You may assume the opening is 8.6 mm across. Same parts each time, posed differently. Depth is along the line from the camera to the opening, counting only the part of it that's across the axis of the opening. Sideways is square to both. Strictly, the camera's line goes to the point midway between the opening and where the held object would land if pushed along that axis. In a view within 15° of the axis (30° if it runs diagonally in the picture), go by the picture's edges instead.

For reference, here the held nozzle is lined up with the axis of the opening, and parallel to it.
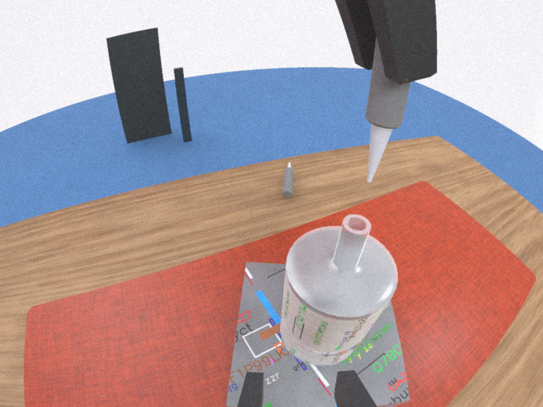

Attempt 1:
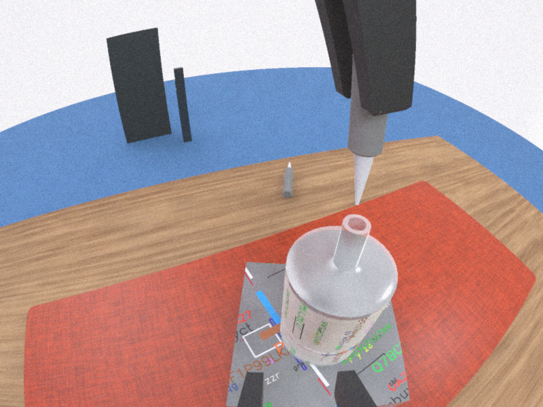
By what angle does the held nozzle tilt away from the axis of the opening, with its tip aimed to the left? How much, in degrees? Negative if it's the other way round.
-4

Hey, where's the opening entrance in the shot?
(357, 223)

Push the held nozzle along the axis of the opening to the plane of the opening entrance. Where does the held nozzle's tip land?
(351, 222)

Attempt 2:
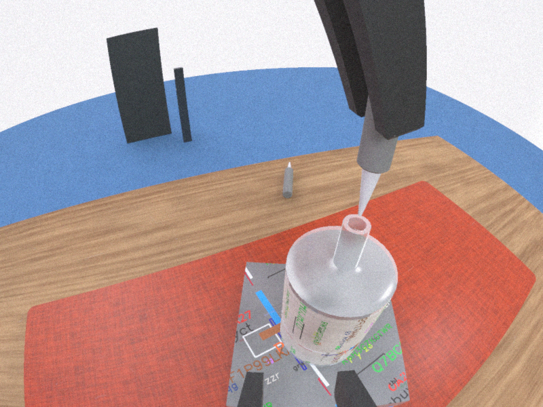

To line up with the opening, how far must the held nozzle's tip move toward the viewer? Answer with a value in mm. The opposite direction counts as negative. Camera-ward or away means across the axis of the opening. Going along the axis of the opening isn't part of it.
-0.1

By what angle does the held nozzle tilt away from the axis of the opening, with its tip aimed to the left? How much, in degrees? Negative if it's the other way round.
0

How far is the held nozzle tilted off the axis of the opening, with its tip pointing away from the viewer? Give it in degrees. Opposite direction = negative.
0

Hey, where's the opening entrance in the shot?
(357, 223)

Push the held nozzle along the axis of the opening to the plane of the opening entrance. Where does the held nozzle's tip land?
(357, 224)

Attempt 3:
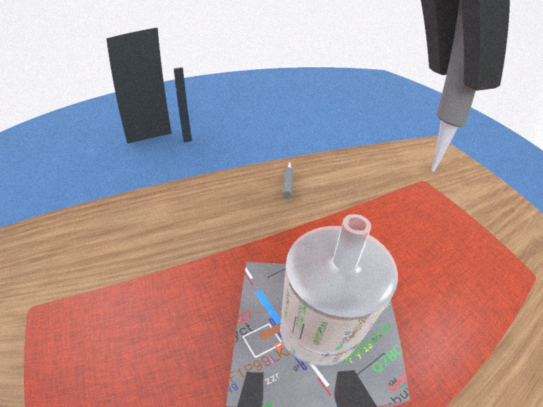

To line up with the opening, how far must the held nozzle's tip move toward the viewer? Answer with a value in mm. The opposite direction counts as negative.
+24.7

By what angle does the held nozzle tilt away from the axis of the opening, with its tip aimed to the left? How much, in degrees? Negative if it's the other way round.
+1

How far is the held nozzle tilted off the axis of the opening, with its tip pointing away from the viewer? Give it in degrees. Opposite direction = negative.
+2

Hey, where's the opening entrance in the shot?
(357, 223)

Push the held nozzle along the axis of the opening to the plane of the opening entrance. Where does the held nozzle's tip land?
(416, 212)

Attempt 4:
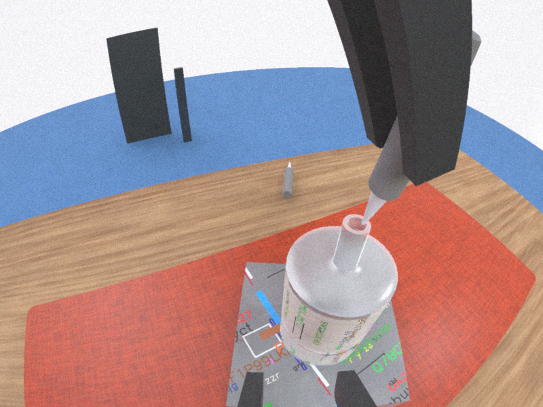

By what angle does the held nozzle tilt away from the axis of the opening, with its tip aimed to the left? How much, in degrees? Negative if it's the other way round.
+8

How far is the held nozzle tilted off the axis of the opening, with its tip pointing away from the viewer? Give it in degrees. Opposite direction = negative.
+13

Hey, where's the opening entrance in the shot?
(357, 223)

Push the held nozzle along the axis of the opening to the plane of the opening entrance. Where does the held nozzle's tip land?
(362, 224)

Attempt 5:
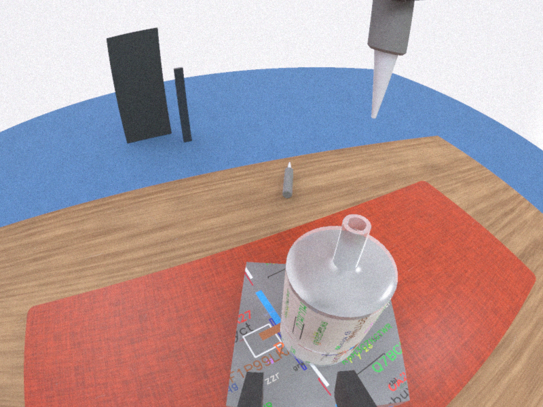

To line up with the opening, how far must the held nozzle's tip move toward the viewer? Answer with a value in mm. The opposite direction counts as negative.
+3.3

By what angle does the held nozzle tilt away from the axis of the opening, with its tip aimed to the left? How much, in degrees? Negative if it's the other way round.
+2

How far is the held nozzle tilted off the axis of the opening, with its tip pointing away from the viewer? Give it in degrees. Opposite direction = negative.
+2

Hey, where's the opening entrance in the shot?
(357, 223)

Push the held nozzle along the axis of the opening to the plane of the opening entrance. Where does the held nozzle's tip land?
(350, 217)
